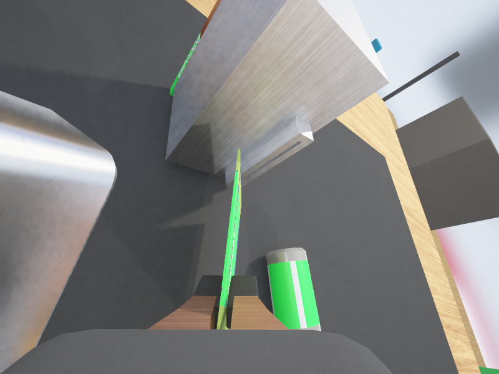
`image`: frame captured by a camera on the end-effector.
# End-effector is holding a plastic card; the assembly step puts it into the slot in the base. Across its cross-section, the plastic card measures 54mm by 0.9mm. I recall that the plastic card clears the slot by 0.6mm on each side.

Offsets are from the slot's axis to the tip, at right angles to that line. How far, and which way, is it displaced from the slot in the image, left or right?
13 mm left

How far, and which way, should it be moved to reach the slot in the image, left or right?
13 mm right

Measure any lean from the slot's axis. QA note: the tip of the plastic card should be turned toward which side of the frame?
Left

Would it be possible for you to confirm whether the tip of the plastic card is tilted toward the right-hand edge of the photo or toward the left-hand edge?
It is tilted toward the right-hand edge.

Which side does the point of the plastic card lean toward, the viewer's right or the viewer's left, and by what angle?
The viewer's right, 7°

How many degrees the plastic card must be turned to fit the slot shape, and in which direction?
36° clockwise

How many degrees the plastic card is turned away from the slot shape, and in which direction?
36° counterclockwise

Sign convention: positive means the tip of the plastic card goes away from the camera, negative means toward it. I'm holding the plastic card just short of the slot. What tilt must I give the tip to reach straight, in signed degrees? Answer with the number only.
-6

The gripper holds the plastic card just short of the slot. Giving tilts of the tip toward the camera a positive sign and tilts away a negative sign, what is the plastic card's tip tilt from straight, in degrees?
-6°

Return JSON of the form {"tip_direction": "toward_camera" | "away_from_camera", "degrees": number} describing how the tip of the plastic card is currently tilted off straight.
{"tip_direction": "away_from_camera", "degrees": 6}

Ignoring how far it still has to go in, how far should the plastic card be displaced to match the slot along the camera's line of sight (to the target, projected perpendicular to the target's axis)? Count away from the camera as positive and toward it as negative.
+4 mm

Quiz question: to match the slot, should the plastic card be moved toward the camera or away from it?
Away from it

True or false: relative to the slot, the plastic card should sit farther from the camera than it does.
True
